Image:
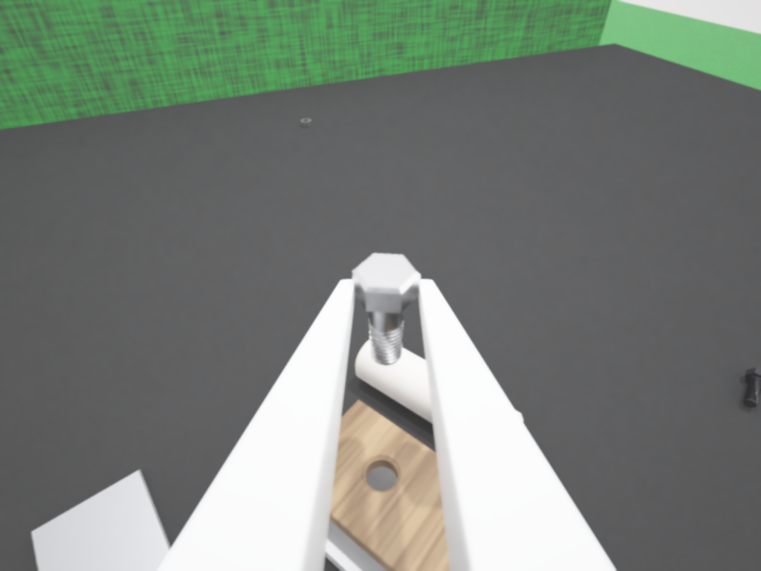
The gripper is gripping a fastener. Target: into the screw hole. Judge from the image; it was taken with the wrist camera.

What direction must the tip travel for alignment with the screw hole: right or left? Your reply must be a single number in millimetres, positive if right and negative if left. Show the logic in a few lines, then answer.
Tip at (386, 353), screw hole at (381, 473)
Gap along the axis ≈ 42.9 mm
Pushed straight in, it lands at (386, 428)
Its miss has a component of 5.2 px right
Scale that way ≈ 2.8 px/mm
Offset = 5.2 / 2.8 = 1.9 mm
So: -1.9
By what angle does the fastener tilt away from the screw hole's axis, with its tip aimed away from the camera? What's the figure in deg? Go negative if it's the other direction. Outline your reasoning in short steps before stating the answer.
If it were straight, the fastener would be seen about 40° from end-on
It's seen about 40° from end-on
Its rear end leans 40 - 40 = 0°
So: 0
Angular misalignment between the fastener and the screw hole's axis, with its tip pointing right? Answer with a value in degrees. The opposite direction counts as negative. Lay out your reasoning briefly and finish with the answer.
Tip at (386, 353)
30 mm back along its center line: (386, 280)
If it were straight, that would be at (386, 280)
The difference has a component of 0.0 px left
At about 3.79 px/mm, that's 0.0 / 3.79 = 0.0 mm
Its rear end leans asin(0.0 / 30) = 0° that way
So: 0
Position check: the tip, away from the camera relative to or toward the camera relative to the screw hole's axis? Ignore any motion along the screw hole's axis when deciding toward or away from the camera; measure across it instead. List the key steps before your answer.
Tip at (386, 353), screw hole at (381, 473)
Gap along the axis ≈ 42.9 mm
Pushed straight in, it lands at (386, 428)
Its miss has a component of 44.6 px away from the camera
Scale that way ≈ 2.62 px/mm
Offset = 44.6 / 2.62 = 17.0 mm
So: Away
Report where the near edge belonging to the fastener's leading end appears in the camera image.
(386, 366)
